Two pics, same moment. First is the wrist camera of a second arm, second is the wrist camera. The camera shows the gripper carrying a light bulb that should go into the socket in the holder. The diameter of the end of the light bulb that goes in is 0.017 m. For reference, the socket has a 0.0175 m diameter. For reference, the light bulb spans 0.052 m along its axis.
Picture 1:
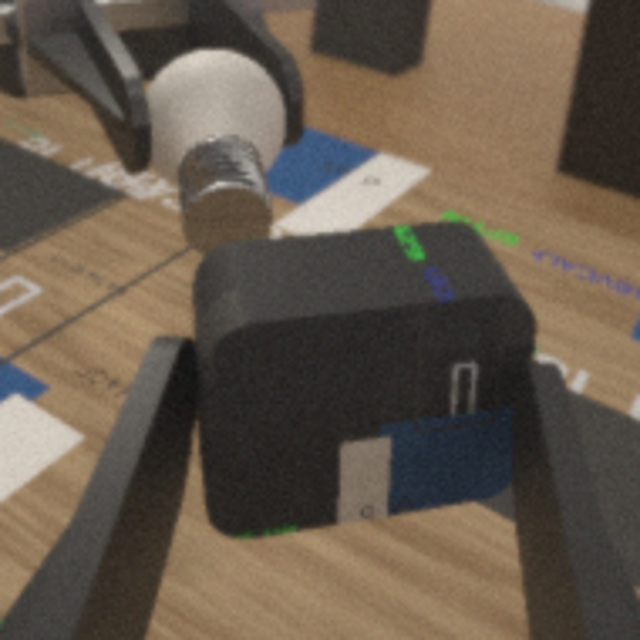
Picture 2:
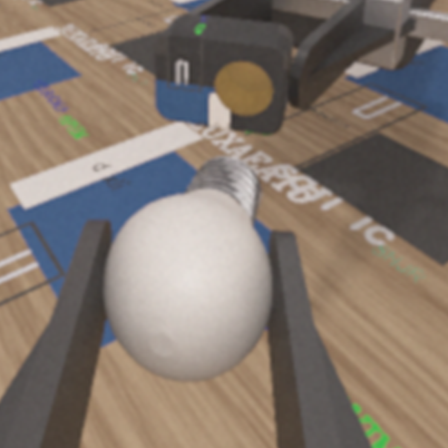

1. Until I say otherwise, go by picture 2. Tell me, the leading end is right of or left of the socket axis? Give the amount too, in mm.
Right, 5.2 mm
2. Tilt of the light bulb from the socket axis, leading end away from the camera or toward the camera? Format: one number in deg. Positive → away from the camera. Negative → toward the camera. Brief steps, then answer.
If it were straight, the light bulb would be seen about 36° from end-on
It's seen about 31° from end-on
Its back end leans 36 - 31 = 5° toward the camera, so its leading end points away from the camera
Answer: 5
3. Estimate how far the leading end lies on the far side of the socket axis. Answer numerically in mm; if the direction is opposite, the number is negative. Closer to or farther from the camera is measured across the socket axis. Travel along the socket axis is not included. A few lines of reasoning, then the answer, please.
Picture 2: leading end at (228, 186), socket at (243, 88)
Picture 1: leading end at (228, 223), socket at (285, 331)
Let g be the gap along the axis, d the offset away from picture 2's camera, and s the offset to the right in picture 2
s ≈ 5.2 mm
In picture 2 it looks 23.0 mm out along the axis: 0.45 g + 0.89 d - 0.03 s = 23.0
In picture 1 it looks 20.3 mm out along the axis: 0.62 g - 0.78 d - 0.02 s = 20.3
Solving: g = 40.1 mm, d = 5.7 mm
Answer: 5.7
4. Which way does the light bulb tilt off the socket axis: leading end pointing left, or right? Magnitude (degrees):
Right, 2°
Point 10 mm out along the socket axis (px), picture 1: (274, 288)
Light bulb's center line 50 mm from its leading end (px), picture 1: (208, 92)
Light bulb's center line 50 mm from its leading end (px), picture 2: (165, 336)
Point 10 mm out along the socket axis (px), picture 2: (237, 103)
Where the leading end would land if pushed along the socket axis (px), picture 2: (253, 111)
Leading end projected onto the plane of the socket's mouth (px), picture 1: (259, 376)
